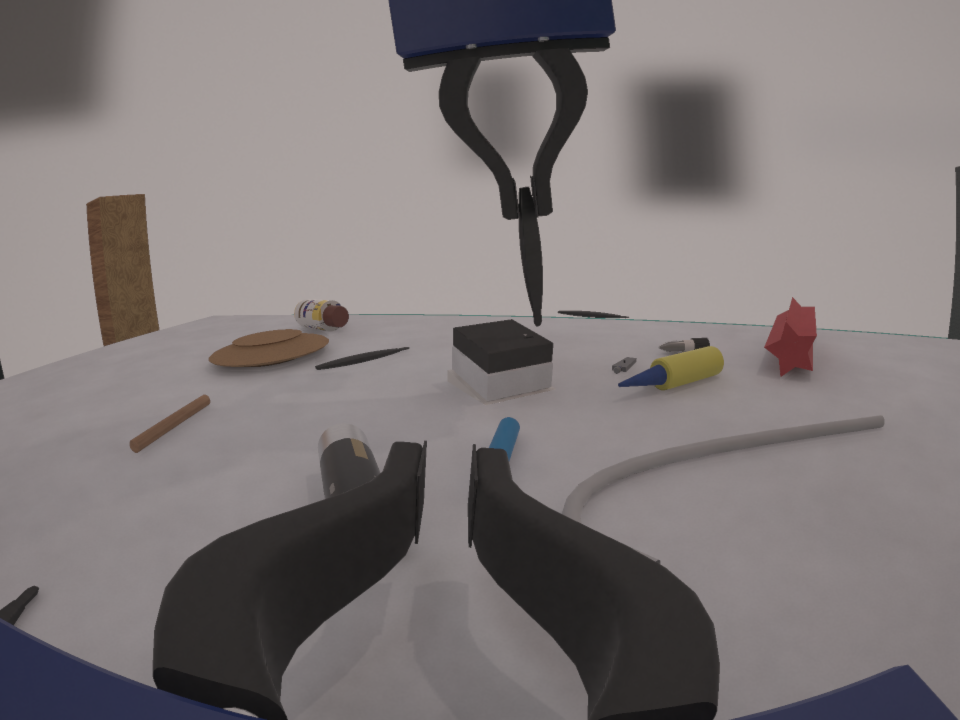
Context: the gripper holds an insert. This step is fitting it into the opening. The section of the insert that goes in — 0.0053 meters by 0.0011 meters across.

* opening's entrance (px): (528, 337)
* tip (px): (538, 326)
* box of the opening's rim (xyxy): [523, 336, 534, 338]
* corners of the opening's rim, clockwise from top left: (523, 337), (532, 336), (534, 337), (525, 338)
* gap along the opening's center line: 5.6 mm
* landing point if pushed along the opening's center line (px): (537, 335)
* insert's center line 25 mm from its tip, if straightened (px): (540, 283)
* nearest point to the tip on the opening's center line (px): (529, 328)
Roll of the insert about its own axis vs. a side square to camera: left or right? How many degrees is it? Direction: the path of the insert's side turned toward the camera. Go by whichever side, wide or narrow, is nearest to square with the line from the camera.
Hard to tell from this view: somewhere between 15° right and 66° right. I'd look again from closer, or from another side.
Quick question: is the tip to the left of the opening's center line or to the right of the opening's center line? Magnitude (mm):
right, 5.2 mm
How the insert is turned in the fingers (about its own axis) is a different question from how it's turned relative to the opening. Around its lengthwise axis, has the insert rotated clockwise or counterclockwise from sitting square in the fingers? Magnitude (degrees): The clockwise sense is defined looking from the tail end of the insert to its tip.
Hard to tell from this view: somewhere between 11° counterclockwise and 62° counterclockwise. I'd look again from closer, or from another side.
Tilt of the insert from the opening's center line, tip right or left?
right
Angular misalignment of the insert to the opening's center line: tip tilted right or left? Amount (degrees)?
right, 8°
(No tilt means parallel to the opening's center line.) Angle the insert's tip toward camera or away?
toward
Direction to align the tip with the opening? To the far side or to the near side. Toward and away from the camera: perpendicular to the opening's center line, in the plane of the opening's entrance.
near side
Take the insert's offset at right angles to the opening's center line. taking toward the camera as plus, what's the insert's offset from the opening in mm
-4.5 mm
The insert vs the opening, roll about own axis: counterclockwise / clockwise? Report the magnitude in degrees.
Hard to tell from this view: somewhere between 17° clockwise and 34° counterclockwise. A closer look or another angle would help.
